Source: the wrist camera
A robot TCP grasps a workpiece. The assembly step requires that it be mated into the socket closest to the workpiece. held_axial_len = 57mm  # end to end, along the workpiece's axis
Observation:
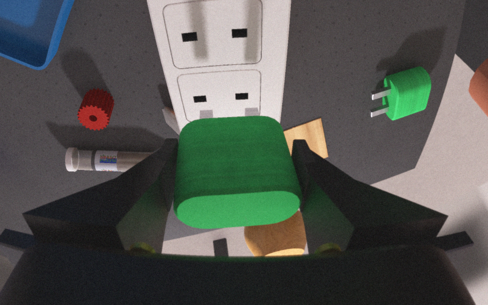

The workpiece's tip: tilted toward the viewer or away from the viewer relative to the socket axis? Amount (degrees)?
Away, 5°
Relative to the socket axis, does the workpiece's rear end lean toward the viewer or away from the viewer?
Toward
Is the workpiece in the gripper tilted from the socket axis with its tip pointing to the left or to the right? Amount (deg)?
Left, 2°
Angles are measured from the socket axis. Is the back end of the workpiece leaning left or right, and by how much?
Right, 2°
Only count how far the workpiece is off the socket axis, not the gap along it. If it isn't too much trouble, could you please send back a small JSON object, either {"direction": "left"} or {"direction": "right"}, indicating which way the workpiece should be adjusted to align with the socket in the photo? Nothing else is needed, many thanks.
{"direction": "left"}
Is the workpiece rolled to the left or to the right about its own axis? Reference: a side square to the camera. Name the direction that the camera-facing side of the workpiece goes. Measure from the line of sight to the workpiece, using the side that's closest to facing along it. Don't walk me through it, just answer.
Right
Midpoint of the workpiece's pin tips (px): x=228, y=111
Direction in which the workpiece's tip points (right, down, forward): [-0.10, -0.72, 0.69]
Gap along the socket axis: 10.8 mm
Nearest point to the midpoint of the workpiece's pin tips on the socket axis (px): x=220, y=111
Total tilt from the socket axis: 6°
